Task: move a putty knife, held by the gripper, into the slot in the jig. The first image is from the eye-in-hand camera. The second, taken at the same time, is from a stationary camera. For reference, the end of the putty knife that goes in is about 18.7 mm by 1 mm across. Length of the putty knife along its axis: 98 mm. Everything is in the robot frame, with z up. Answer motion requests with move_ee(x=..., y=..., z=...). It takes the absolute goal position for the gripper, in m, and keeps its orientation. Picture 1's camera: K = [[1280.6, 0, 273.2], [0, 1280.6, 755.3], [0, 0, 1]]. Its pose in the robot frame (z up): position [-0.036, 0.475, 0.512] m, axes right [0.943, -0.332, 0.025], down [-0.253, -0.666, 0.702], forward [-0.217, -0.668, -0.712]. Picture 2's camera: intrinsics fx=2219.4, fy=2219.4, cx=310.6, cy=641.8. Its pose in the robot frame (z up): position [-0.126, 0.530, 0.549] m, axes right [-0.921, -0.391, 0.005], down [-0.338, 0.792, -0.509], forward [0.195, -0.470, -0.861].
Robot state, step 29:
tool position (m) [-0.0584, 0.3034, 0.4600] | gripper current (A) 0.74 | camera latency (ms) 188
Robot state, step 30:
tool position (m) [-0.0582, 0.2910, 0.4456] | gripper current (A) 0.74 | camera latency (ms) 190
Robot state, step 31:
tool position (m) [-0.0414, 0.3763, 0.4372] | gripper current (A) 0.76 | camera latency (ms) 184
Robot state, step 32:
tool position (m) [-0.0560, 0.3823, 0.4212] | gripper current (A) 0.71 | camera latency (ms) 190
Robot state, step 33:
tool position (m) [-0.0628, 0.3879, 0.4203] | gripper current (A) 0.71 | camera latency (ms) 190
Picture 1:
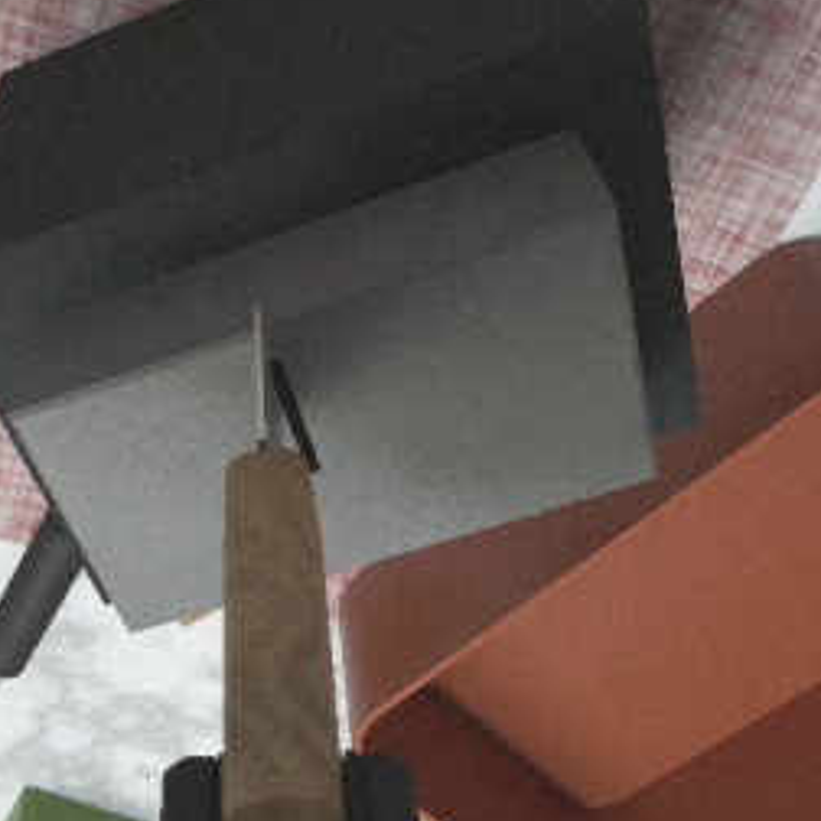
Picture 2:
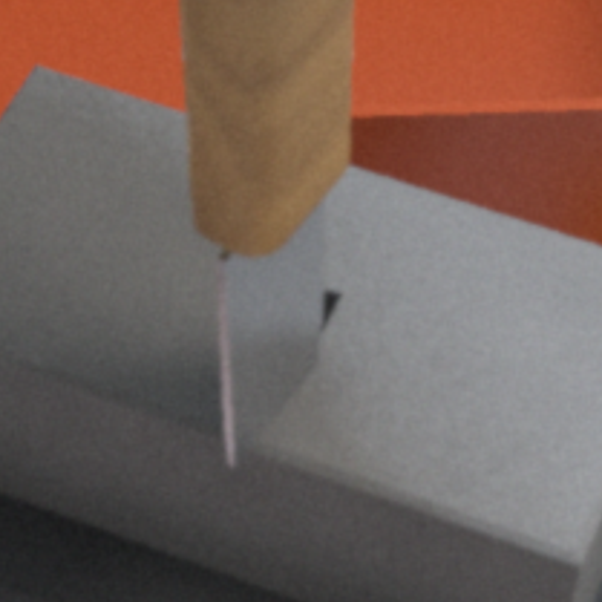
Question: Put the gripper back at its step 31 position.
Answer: move_ee(x=-0.0414, y=0.3763, z=0.4372)
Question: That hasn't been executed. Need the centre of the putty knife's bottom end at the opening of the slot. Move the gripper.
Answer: move_ee(x=-0.0620, y=0.3780, z=0.4202)
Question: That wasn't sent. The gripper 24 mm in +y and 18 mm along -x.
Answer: move_ee(x=-0.0808, y=0.4119, z=0.4203)
